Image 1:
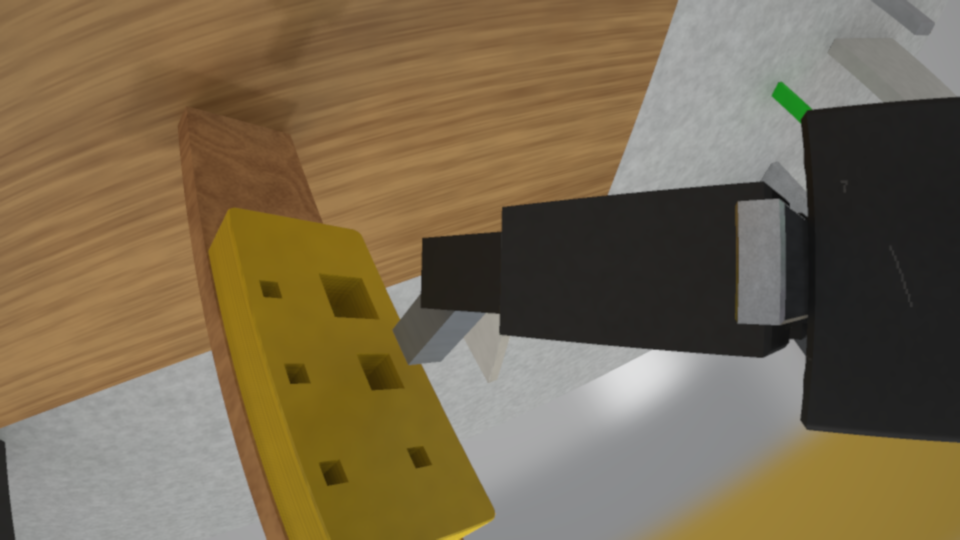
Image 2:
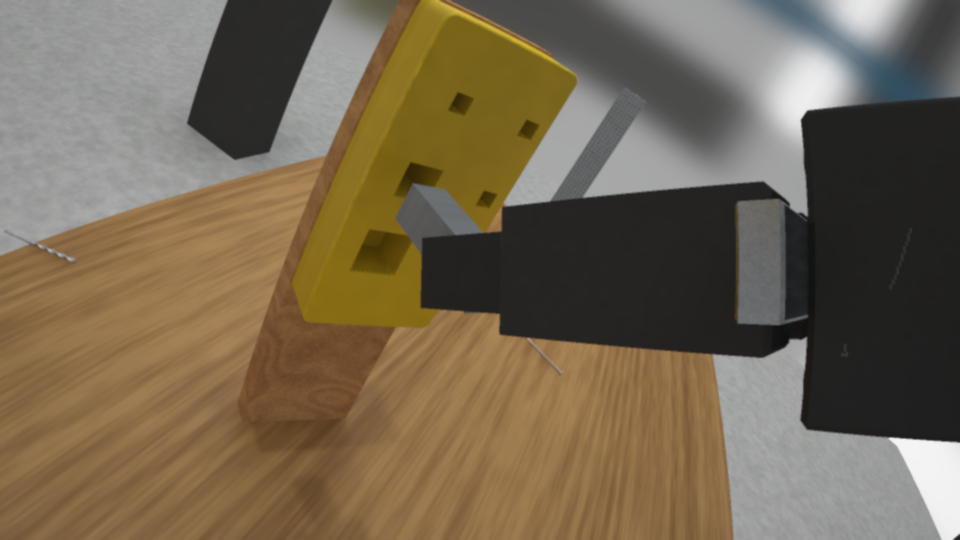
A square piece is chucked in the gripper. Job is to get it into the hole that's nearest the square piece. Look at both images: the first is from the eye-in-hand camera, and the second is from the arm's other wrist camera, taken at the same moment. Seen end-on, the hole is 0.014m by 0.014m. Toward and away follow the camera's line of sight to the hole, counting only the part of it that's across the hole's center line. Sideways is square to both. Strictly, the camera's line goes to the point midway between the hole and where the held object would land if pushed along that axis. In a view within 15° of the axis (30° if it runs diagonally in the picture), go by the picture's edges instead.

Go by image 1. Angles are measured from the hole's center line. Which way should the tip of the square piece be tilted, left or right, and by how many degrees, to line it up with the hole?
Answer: Left, 3 degrees
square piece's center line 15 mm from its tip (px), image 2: (442, 231)
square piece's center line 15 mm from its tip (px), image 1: (440, 317)
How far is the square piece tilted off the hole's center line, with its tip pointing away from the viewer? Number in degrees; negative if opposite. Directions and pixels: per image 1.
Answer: 5
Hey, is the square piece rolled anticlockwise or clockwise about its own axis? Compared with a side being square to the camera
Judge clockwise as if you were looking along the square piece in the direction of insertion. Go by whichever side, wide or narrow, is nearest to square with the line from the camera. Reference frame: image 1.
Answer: clockwise
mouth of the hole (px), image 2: (418, 183)
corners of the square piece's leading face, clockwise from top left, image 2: (412, 183), (445, 189), (427, 222), (395, 218)
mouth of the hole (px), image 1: (380, 371)
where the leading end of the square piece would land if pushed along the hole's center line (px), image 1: (393, 370)
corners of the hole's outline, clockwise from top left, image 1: (356, 353), (389, 353), (404, 388), (371, 390)
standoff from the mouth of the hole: 14.2 mm
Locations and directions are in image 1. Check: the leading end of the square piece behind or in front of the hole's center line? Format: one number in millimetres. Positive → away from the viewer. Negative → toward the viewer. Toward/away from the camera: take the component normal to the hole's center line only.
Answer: 4.8
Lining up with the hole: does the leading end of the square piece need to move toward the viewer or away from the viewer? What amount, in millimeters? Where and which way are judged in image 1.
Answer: toward, 4.8 mm
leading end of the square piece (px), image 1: (416, 346)
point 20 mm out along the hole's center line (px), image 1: (414, 335)
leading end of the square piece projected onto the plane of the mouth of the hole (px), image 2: (404, 180)
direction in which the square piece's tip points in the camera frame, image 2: [-0.52, -0.65, 0.55]
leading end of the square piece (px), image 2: (420, 203)
